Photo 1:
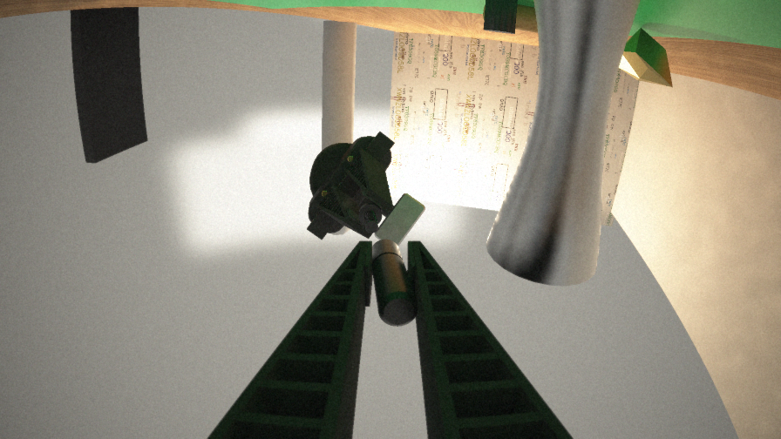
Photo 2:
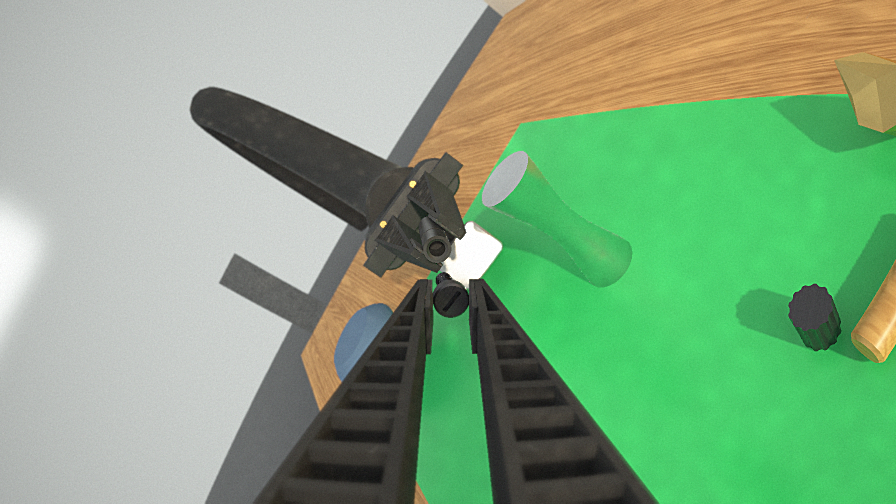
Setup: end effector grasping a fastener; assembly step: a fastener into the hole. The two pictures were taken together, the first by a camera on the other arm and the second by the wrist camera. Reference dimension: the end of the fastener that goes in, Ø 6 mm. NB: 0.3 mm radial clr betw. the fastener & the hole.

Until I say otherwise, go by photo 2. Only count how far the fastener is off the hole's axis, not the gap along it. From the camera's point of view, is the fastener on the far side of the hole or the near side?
The far side
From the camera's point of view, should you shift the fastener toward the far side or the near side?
The near side
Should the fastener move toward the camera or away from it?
toward
